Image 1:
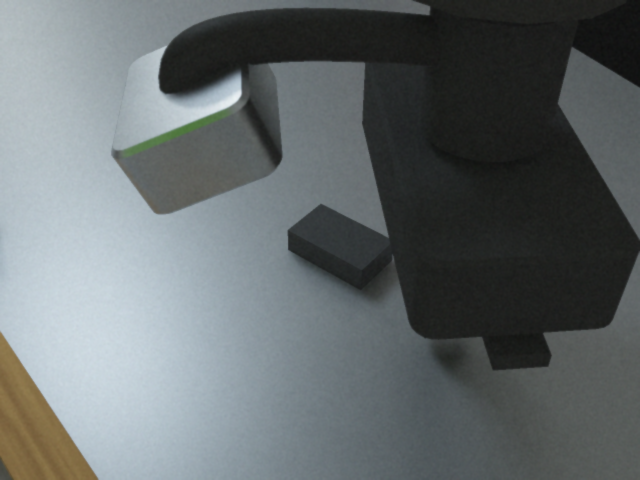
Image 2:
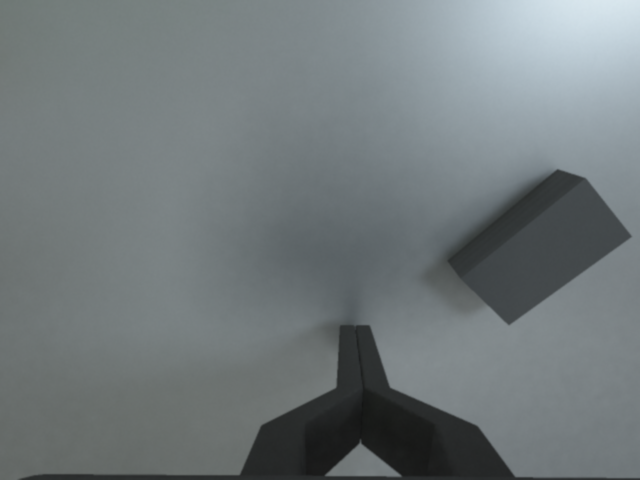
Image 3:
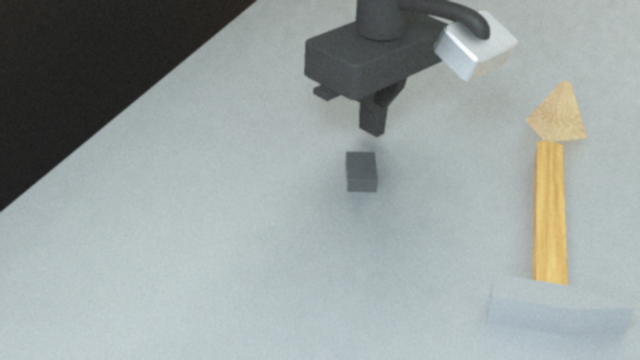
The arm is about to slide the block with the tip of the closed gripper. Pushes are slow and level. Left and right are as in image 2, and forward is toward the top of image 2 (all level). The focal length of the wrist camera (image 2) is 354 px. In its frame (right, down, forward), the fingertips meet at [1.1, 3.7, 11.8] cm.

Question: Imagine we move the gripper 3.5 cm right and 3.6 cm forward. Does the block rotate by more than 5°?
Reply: Yes.

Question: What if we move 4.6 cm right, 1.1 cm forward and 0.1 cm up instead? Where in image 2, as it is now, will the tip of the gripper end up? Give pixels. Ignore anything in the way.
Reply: [500, 327]

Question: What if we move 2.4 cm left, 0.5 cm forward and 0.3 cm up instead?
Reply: [281, 345]
